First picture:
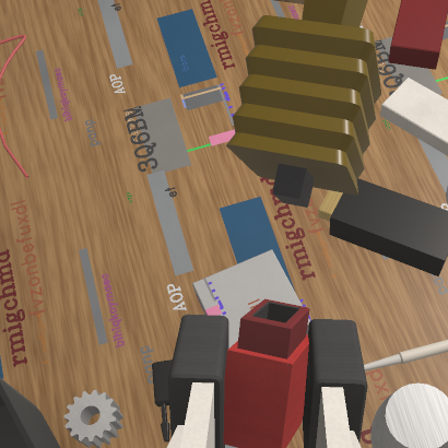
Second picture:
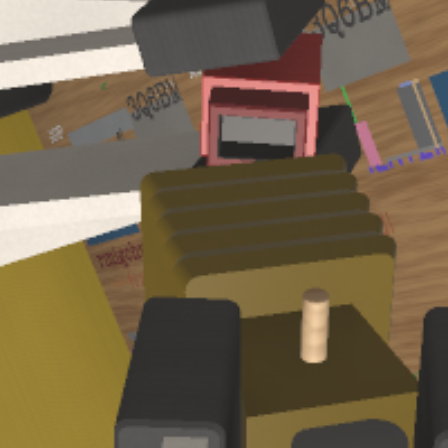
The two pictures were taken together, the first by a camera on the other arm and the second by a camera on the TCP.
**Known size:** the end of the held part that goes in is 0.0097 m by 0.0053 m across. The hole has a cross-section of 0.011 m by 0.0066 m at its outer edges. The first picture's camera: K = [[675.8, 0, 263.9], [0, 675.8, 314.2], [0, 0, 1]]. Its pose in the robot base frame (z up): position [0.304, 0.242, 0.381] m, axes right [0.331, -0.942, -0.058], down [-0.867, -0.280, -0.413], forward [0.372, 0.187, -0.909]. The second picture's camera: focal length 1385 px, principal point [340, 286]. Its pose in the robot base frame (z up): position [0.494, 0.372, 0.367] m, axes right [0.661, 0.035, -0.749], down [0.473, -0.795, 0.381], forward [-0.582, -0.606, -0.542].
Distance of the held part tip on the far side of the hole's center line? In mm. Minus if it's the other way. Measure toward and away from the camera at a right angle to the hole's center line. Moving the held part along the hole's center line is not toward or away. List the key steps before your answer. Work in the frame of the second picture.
The second picture: tip at [234, 214], hole at [256, 139]
The first picture: tip at [290, 200], hole at [276, 311]
Let g be the gap along the axis, d the offset away from the second picture's camera, and s the offset to the right in the second picture
s ≈ -1.6 mm
In the second picture it looks 10.3 mm out along the axis: 0.43 g + 0.9 d + 0.01 s = 10.3
In the first picture it looks 21.0 mm out along the axis: 0.95 g - 0.1 d + 0.29 s = 21.0
Solving: g = 22.7 mm, d = 0.6 mm
=> 0.6
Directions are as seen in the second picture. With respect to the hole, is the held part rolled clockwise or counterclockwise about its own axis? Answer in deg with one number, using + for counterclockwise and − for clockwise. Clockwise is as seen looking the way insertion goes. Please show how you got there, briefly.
Across its tip, its midline runs from [201, 217] to [268, 210]
Matched to the hole, that would run from [201, 216] to [268, 211]
So it's rolled about 2° counterclockwise
=> 2
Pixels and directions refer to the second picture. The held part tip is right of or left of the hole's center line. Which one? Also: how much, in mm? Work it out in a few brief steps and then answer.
Tip at [234, 214], hole at [256, 139]
Gap along the axis ≈ 22.6 mm
Pushed straight in, it lands at [245, 141]
Its miss has a component of 10.8 px left
Scale that way ≈ 6.79 px/mm
Offset = 10.8 / 6.79 = 1.6 mm
=> 1.6 mm left
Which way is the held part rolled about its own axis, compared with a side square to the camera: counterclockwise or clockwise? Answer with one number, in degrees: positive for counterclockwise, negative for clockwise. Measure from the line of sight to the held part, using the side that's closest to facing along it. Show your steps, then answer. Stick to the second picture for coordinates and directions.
Across its tip, its midline runs from [201, 217] to [268, 210]
Square to the camera, that would run from [203, 228] to [266, 199]
So it's rolled about 21° clockwise
=> -21
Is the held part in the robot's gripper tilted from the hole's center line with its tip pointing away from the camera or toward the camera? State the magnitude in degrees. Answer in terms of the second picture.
0°
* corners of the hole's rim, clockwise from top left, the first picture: [252, 315], [269, 301], [299, 307], [284, 322]
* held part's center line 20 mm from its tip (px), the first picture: [314, 96]
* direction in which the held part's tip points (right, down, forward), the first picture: [-0.22, 0.97, 0.03]
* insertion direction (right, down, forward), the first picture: [-0.11, 0.94, 0.31]
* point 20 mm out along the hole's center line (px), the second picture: [248, 202]
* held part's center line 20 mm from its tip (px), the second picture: [272, 295]
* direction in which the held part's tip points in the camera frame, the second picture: [-0.29, -0.54, 0.79]
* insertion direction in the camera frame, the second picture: [0.01, -0.52, 0.85]
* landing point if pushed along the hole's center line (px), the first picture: [276, 314]
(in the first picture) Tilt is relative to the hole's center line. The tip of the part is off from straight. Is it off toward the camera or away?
toward
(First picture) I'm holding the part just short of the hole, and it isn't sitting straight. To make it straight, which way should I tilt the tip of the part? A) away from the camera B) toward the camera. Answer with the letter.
A
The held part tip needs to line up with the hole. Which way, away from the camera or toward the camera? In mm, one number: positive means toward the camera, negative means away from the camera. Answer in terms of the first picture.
-1.7
